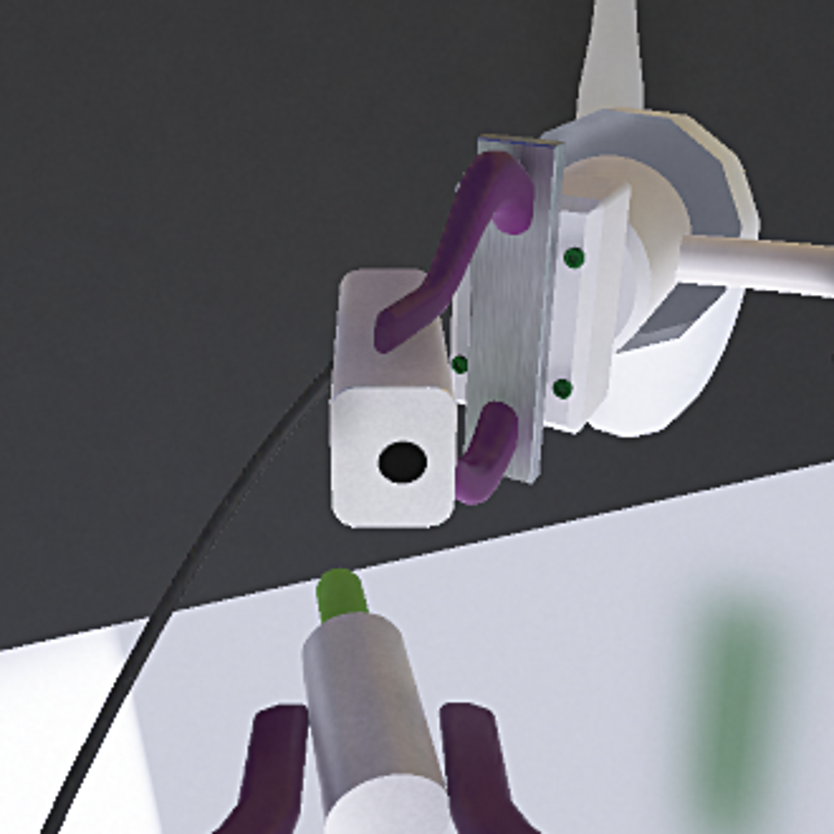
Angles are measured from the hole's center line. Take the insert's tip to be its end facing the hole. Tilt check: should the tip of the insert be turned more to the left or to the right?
right

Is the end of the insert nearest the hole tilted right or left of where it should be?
left

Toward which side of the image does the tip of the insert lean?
Left

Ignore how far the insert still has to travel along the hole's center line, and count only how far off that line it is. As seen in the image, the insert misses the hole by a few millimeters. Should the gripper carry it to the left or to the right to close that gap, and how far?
To the right, 11.3 mm

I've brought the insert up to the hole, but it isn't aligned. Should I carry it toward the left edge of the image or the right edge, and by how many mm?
The right edge, 11.3 mm

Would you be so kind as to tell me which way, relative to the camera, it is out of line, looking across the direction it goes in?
Away from the camera
